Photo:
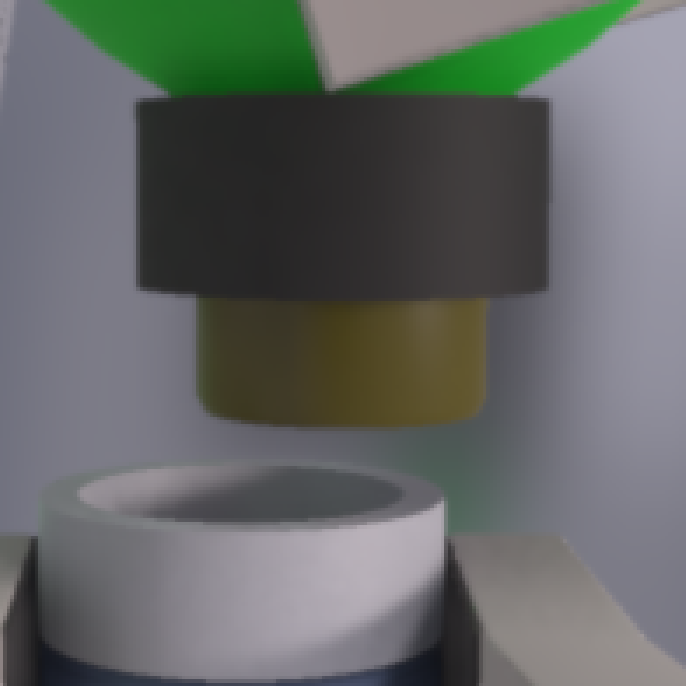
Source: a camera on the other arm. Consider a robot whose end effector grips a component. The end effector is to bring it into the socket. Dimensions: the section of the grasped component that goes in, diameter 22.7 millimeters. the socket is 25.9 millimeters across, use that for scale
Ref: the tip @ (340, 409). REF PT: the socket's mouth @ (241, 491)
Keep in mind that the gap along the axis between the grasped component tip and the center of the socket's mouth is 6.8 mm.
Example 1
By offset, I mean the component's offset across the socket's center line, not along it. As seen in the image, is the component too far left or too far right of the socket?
Too far right
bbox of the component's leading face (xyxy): [204, 392, 478, 429]
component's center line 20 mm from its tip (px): (341, 154)
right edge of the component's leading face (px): (477, 409)
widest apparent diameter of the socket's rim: 325 px
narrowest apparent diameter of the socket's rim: 59 px
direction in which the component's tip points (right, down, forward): [0.00, 1.00, 0.08]
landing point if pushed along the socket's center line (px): (340, 494)
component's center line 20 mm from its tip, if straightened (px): (341, 154)
